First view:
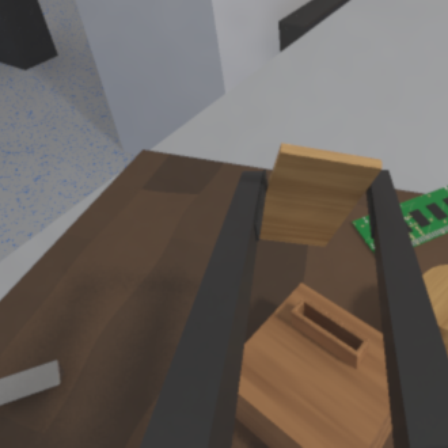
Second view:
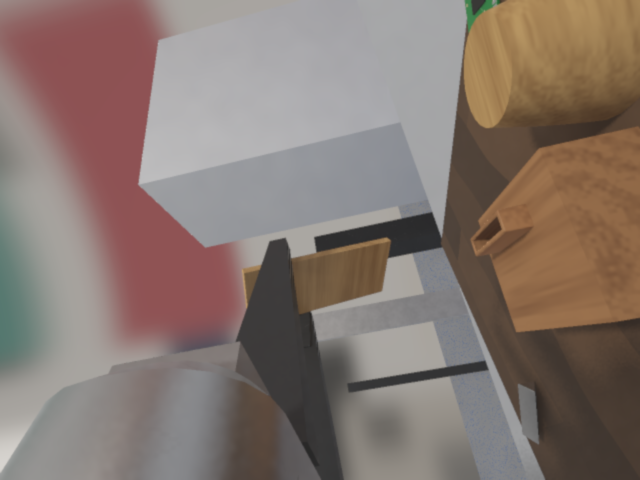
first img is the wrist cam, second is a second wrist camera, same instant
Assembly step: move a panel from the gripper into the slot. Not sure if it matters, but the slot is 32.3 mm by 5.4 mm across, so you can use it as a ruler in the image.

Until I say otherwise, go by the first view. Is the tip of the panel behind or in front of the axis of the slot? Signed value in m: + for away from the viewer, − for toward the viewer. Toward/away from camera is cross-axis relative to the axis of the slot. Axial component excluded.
+0.0135

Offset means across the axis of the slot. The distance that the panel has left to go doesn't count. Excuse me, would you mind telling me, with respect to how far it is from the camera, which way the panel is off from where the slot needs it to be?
Too far from the camera

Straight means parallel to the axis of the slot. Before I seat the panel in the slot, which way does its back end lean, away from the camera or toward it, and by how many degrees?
Toward the camera, by 22 degrees.

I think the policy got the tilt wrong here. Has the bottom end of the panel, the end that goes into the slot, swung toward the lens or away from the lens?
away

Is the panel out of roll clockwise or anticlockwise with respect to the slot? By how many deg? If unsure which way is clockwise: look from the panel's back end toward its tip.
Anticlockwise, 37°

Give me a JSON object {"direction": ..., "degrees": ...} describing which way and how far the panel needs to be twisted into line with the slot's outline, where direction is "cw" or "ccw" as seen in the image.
{"direction": "cw", "degrees": 37}

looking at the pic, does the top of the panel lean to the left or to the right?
right

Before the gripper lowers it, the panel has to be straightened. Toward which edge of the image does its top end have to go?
Left
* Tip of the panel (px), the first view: (288, 238)
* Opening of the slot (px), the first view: (329, 325)
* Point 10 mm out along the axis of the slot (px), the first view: (329, 311)
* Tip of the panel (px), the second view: (384, 265)
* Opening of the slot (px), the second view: (485, 235)
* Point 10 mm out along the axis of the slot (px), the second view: (460, 240)
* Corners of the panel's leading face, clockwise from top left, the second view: (387, 237), (391, 240), (382, 291), (379, 287)
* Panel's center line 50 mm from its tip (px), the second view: (286, 289)
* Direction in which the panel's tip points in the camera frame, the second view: [0.92, -0.19, 0.34]
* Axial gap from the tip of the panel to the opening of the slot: 0.0410 m
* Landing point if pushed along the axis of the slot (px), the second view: (471, 248)
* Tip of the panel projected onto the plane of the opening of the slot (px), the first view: (293, 300)
